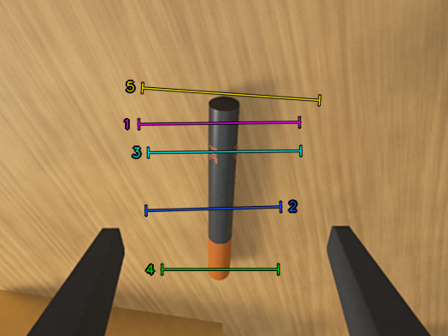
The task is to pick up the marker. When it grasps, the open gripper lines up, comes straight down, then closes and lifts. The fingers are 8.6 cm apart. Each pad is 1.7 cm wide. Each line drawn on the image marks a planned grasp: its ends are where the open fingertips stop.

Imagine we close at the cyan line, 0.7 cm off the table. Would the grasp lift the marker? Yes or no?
Yes
